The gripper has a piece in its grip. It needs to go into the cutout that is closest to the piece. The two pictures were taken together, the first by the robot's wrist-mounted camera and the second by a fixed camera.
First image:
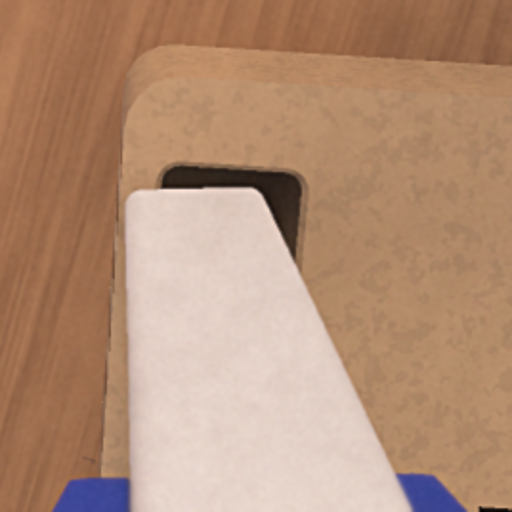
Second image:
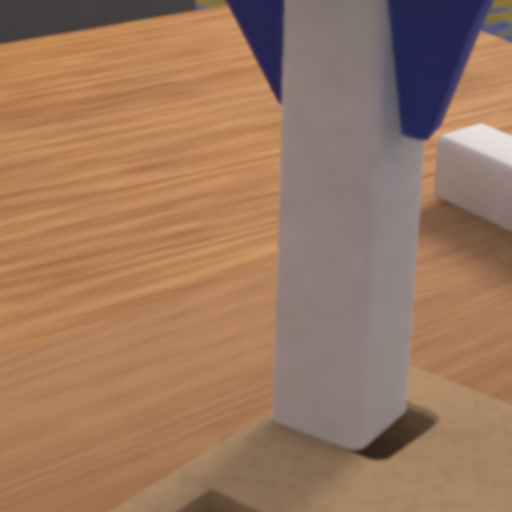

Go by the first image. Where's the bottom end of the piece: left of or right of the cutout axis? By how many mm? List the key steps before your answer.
Tip at (195, 256), cutout at (227, 238)
Gap along the axis ≈ 1.1 mm
Pushed straight in, it lands at (195, 253)
Its miss has a component of 35.7 px left
Scale that way ≈ 6.6 px/mm
Offset = 35.7 / 6.6 = 5.4 mm
Answer: 5.4 mm left

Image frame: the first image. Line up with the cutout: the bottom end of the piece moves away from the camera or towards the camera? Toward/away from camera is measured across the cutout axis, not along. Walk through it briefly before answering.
The first image: tip at (195, 256), cutout at (227, 238)
The second image: tip at (339, 412), cutout at (366, 420)
Let g be the gap along the axis, d the offset away from the first image's camera, and s the offset to the right in the first image
s ≈ -5.4 mm
In the first image it looks 1.1 mm out along the axis: 0.35 g + 0.94 d + 0.05 s = 1.1
In the second image it looks 1.1 mm out along the axis: 0.85 g - 0.5 d - 0.14 s = 1.1
Solving: g = 1.0 mm, d = 1.1 mm
Answer: towards

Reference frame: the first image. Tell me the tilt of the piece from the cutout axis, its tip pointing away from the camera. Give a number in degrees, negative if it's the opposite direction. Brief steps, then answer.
Tip at (195, 256)
50 mm back along its center line: (233, 432)
If it were straight, that would be at (232, 432)
The difference has a component of 0.8 px away from the camera
At about 9.17 px/mm, that's 0.8 / 9.17 = 0.1 mm
Its rear end leans asin(0.1 / 50) = 0° that way
Answer: 0

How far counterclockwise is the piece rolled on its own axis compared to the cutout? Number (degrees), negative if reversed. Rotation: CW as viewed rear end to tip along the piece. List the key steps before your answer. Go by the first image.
Across its tip, its midline runs from (126, 257) to (265, 254)
Matched to the cutout, that would run from (126, 251) to (265, 260)
So it's rolled about 5° counterclockwise
Answer: 5

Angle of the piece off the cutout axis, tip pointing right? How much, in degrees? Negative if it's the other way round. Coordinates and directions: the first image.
0
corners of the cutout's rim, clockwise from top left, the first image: (162, 165), (304, 175), (291, 309), (153, 300)
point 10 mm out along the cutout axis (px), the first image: (235, 262)
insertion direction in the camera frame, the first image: [0.02, -0.15, 0.99]
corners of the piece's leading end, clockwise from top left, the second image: (266, 418), (322, 375), (411, 406), (358, 452)
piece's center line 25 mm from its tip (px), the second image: (345, 301)
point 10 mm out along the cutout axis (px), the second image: (369, 376)
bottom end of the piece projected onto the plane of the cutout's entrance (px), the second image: (339, 417)

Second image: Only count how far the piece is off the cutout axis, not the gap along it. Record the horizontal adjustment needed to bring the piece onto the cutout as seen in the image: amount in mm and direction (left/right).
5.5 mm right

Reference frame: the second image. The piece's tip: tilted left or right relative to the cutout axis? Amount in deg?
0°
